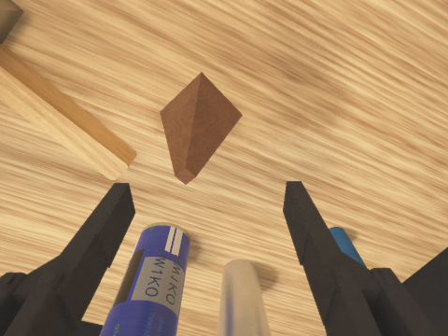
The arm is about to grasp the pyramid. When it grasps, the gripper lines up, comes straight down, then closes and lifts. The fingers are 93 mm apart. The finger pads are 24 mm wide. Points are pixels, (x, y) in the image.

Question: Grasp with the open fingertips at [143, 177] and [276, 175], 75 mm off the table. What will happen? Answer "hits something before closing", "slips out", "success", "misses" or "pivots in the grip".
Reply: slips out
